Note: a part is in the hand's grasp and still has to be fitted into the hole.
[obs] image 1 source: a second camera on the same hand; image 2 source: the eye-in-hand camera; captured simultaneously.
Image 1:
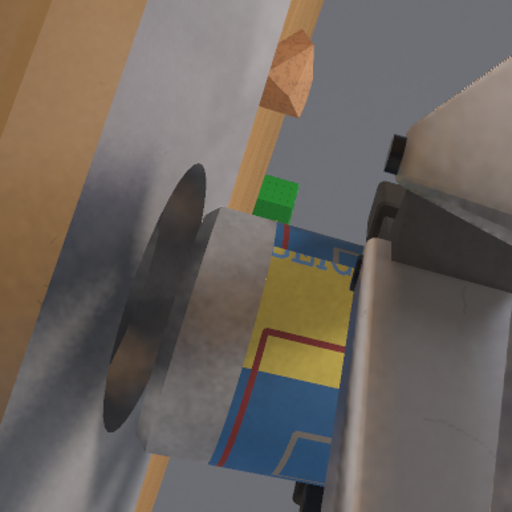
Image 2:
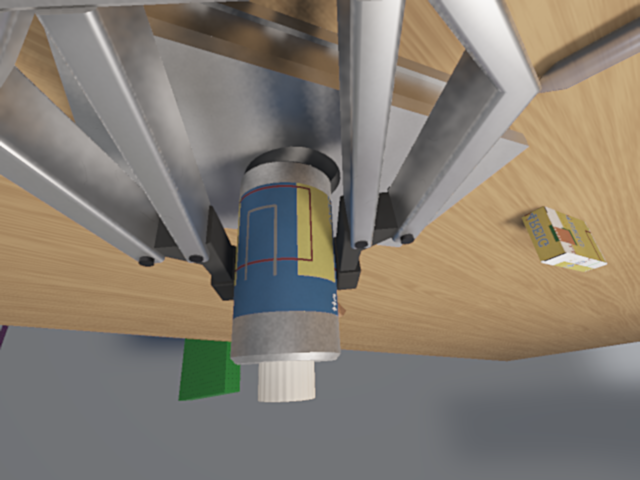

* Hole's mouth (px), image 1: (162, 292)
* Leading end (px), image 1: (173, 319)
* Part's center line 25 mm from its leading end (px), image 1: (321, 354)
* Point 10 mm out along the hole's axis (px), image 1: (222, 307)
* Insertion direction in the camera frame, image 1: [-0.96, -0.27, -0.11]
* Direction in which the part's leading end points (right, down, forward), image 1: [-0.93, -0.28, -0.22]
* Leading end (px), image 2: (286, 184)
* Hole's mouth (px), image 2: (293, 180)
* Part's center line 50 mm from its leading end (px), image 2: (286, 295)
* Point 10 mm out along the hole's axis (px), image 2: (294, 199)
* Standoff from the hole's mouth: 3.2 mm
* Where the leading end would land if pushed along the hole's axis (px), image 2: (285, 178)
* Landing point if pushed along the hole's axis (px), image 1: (154, 314)

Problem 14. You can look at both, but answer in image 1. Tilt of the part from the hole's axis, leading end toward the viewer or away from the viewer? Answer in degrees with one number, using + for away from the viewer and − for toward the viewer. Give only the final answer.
-6

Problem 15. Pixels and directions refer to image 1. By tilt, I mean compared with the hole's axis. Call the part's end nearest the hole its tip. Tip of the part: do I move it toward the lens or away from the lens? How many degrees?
Away from the lens, 6°

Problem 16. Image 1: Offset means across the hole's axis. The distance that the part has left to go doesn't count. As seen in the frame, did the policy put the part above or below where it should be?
Below

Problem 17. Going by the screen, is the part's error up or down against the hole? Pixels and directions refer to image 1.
The error is down on the screen.

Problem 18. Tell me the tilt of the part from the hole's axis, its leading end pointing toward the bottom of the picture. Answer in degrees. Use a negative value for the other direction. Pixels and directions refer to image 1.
+1

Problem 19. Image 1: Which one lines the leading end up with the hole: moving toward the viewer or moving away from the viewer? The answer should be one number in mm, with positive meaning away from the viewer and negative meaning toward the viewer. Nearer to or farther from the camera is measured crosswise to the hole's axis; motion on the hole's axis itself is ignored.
+0.5

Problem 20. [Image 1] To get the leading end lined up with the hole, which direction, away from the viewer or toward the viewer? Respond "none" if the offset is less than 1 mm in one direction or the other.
none

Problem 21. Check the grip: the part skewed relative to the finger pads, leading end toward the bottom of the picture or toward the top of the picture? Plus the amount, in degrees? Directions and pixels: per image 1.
Up, 3°
